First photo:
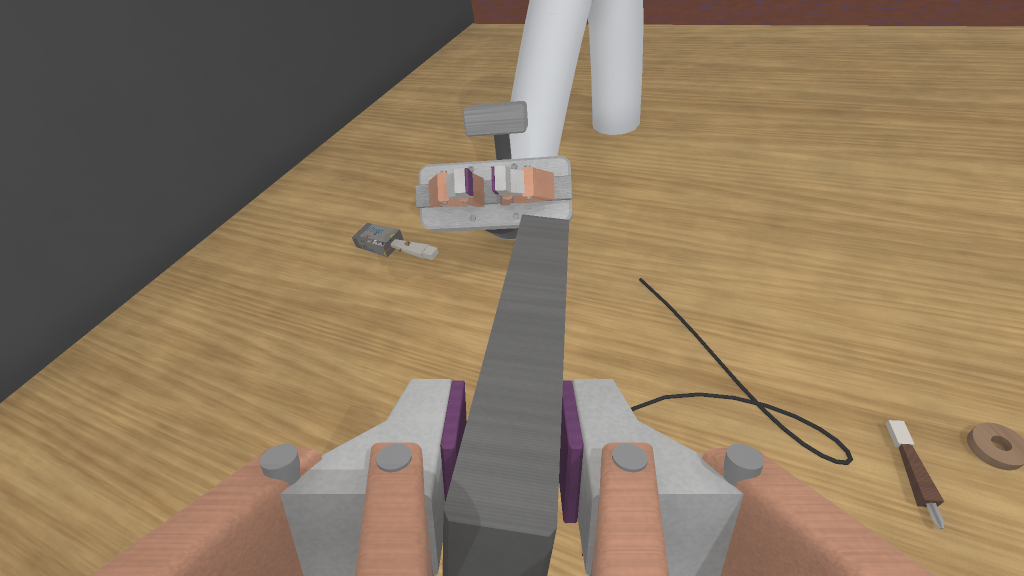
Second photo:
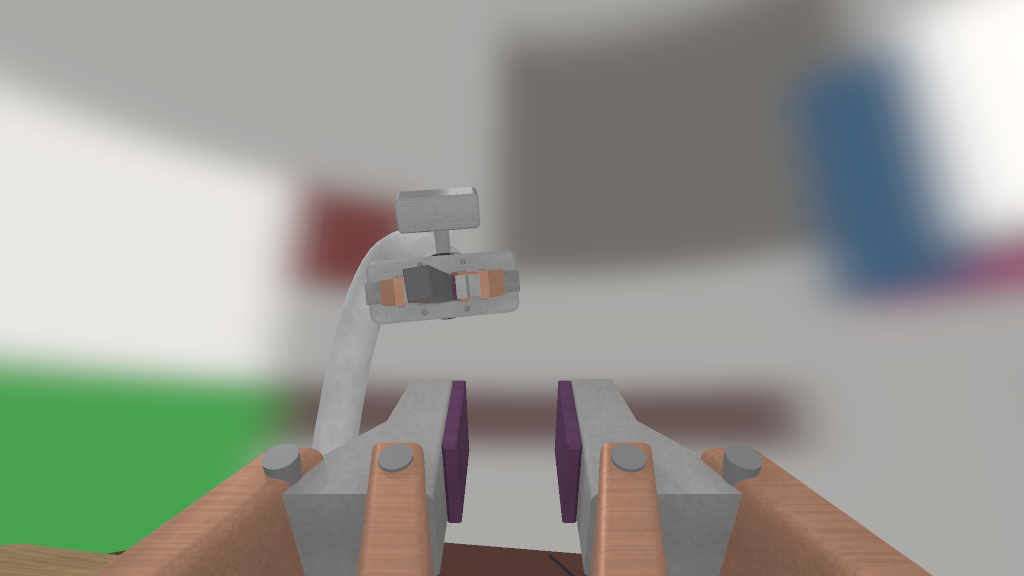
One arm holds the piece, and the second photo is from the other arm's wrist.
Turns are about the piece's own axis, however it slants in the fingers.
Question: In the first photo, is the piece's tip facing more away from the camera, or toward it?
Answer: Away
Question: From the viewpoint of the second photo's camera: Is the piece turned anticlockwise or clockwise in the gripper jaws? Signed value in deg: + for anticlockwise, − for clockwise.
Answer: 5
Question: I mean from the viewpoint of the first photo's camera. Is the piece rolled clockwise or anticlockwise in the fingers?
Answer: Clockwise
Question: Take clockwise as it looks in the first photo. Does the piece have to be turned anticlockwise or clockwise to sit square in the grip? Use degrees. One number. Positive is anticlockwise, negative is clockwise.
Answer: 5
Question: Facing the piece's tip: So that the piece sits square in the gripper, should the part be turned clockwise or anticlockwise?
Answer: Clockwise
